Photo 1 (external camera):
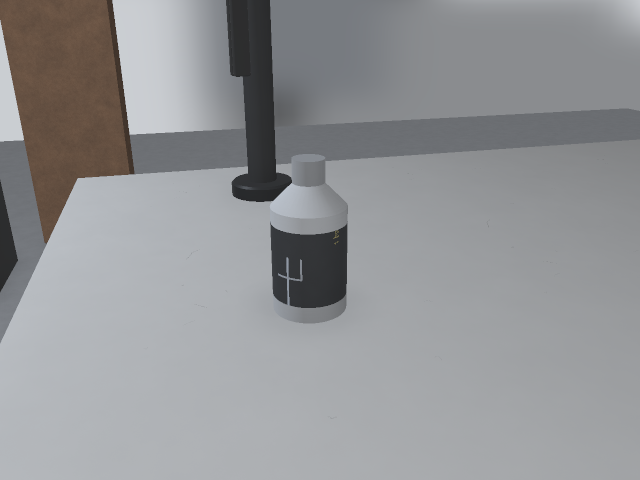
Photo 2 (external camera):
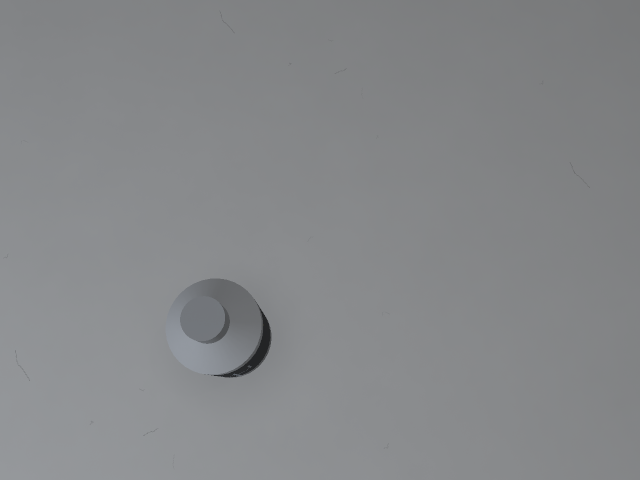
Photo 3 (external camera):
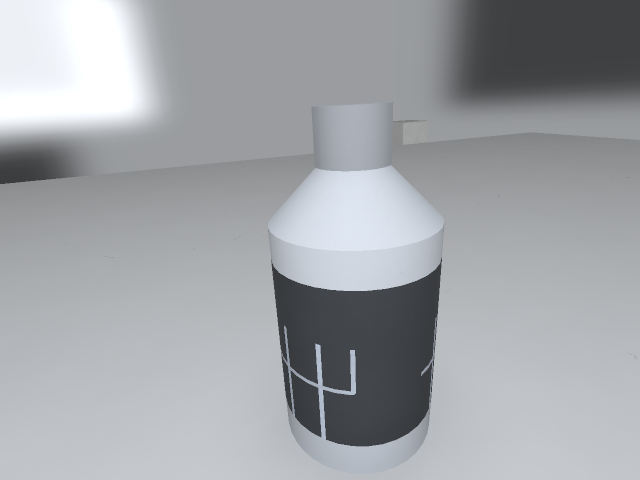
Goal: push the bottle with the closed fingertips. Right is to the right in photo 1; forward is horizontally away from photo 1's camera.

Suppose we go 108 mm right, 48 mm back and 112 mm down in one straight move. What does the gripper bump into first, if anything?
Nothing
